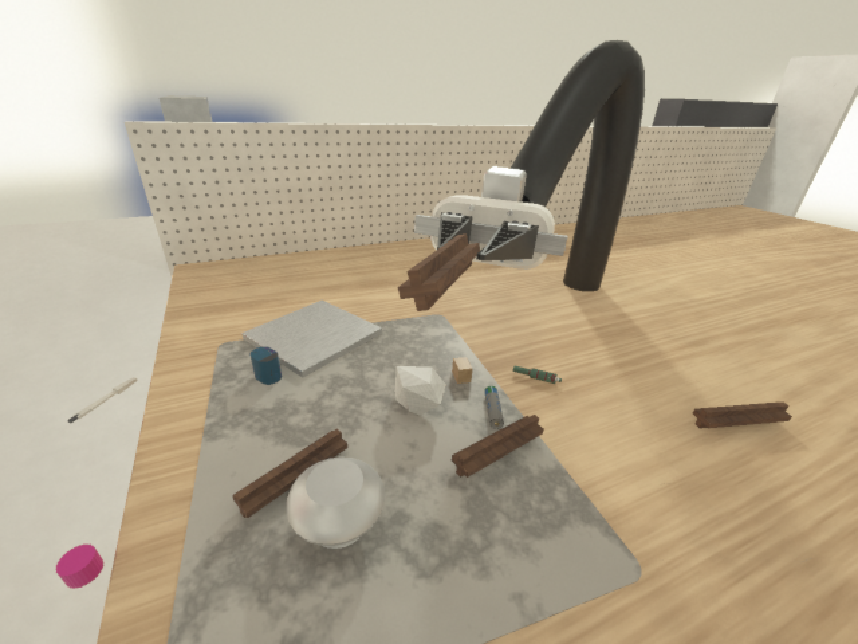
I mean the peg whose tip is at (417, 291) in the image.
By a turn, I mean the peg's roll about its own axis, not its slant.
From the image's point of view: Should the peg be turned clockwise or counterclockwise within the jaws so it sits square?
clockwise

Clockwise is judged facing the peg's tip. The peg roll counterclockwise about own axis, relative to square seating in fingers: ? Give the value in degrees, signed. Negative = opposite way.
19

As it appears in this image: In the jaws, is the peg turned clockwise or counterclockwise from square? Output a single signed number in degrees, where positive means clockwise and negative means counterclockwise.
-19
